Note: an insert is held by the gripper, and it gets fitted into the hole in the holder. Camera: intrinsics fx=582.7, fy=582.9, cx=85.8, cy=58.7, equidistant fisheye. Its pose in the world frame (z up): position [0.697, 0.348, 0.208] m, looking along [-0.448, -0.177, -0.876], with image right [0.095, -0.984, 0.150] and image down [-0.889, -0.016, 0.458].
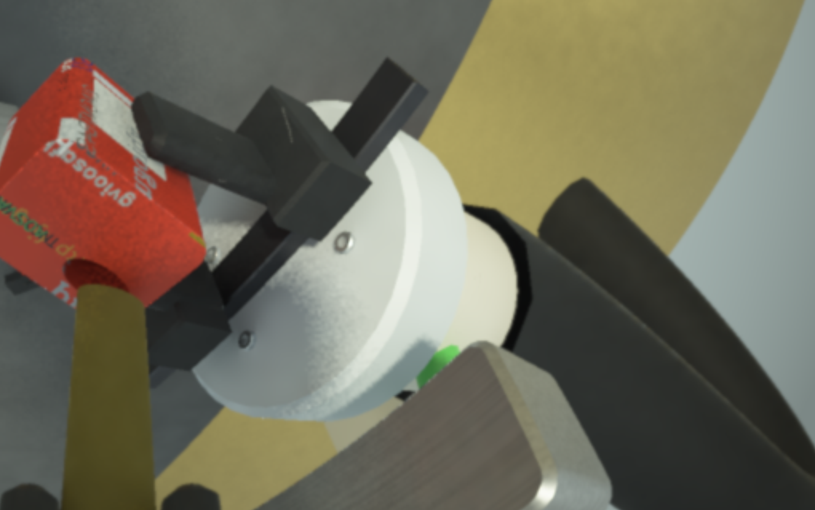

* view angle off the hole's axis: 40°
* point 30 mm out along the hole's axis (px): (91, 419)

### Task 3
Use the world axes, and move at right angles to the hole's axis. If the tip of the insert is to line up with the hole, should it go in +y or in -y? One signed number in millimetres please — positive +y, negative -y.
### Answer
2.7
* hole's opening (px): (96, 282)
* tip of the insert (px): (111, 300)

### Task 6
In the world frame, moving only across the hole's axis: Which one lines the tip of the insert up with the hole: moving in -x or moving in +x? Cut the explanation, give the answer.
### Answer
+x
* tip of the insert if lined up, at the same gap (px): (96, 293)
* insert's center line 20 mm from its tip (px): (110, 388)

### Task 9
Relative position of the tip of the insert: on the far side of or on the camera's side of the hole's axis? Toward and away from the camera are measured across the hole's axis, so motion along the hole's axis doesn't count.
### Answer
far side

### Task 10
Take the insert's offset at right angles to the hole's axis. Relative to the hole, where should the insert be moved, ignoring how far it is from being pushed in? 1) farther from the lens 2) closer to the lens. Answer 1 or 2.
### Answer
2

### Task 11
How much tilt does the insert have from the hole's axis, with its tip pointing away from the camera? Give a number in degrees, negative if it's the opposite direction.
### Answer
0
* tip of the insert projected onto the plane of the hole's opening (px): (111, 289)

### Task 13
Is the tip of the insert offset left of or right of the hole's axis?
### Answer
right

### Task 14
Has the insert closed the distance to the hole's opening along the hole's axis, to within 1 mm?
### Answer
no

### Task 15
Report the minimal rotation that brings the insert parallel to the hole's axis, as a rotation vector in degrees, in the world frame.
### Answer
[0, 0, 0]

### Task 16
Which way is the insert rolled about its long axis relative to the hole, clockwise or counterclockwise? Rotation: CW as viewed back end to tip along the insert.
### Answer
counterclockwise

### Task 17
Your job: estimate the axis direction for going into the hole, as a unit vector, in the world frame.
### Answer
[-0.14, -0.20, -0.97]
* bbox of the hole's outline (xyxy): [62, 258, 129, 305]
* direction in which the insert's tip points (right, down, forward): [0.04, -0.32, 0.95]
